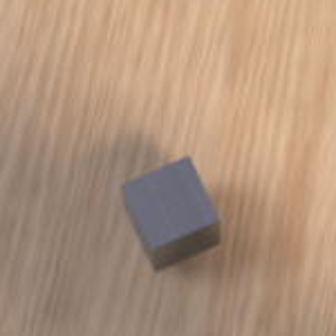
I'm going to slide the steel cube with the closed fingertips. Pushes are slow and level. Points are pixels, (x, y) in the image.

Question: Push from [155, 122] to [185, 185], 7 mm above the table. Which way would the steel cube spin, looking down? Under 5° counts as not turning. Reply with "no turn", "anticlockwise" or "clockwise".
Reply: clockwise
